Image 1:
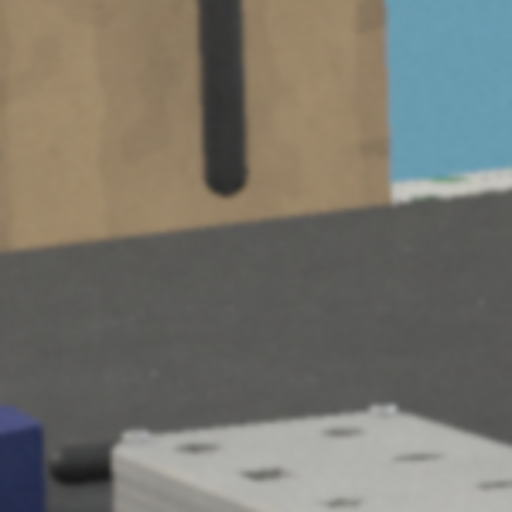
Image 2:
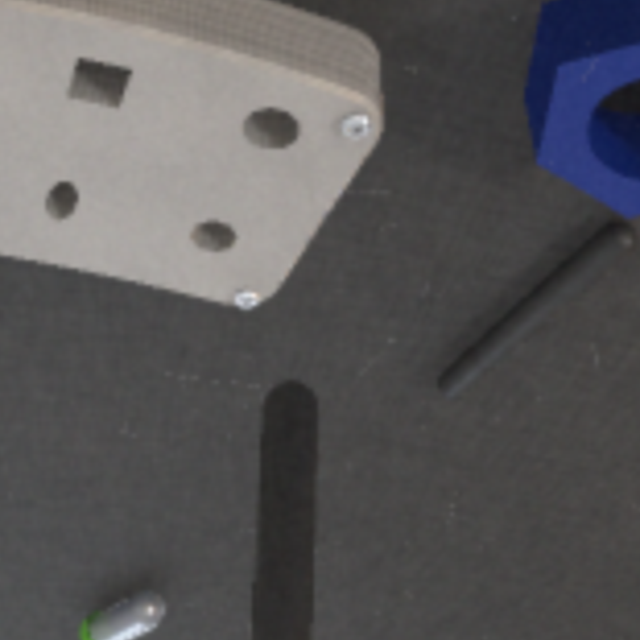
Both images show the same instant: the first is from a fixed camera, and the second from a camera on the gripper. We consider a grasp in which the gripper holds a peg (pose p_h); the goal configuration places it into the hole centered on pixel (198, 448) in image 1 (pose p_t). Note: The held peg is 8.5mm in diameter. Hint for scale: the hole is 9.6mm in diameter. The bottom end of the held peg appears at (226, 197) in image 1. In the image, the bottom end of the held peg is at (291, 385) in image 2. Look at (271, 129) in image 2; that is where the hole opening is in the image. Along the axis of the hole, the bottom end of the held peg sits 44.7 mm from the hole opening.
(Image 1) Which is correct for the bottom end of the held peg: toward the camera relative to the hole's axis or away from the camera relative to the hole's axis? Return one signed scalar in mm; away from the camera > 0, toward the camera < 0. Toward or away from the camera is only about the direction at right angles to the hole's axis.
14.1

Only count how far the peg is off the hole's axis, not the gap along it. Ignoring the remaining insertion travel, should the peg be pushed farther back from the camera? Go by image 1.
No.

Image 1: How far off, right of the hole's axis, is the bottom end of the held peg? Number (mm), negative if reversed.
6.7

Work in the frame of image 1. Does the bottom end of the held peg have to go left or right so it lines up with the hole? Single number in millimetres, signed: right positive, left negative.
-6.7

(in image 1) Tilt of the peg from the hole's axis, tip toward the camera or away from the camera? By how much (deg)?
0 degrees
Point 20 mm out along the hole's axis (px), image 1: (194, 340)
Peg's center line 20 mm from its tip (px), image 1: (222, 89)
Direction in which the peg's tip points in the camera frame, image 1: [0.05, 0.99, 0.12]
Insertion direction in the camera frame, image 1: [0.05, 0.99, 0.12]
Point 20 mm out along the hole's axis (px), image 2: (265, 207)
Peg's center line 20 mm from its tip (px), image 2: (286, 498)
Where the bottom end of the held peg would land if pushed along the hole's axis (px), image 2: (299, 191)
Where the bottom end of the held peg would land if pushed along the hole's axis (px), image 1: (234, 433)
